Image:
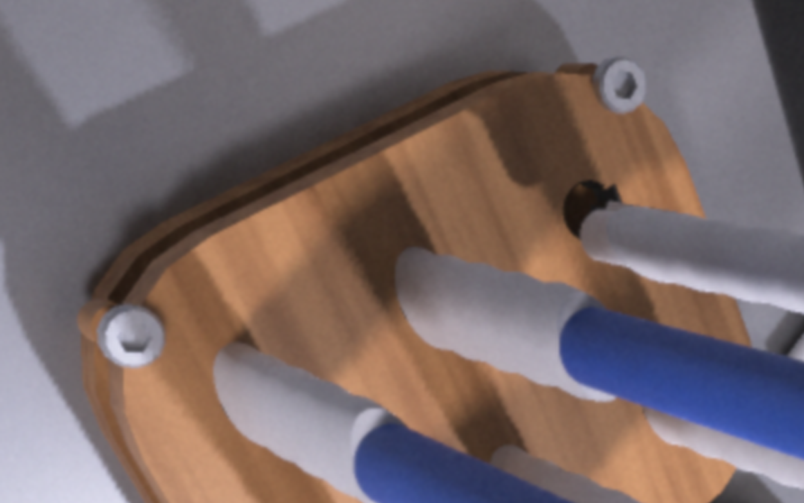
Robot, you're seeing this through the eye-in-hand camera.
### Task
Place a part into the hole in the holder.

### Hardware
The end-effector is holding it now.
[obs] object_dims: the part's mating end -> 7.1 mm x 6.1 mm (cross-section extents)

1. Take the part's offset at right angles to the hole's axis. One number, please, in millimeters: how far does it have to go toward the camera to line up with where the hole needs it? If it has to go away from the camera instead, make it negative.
-4.4 mm

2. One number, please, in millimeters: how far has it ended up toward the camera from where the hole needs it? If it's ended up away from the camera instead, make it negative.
+4.4 mm

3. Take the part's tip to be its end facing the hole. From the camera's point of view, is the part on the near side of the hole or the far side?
The near side.

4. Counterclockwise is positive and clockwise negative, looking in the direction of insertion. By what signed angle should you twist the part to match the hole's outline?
-40°

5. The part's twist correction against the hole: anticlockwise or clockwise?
The twist correction is clockwise.

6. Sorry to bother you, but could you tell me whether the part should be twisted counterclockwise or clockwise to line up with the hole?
Clockwise

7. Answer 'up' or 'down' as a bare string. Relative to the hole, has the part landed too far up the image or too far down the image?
down

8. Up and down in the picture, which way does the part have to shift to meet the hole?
Up
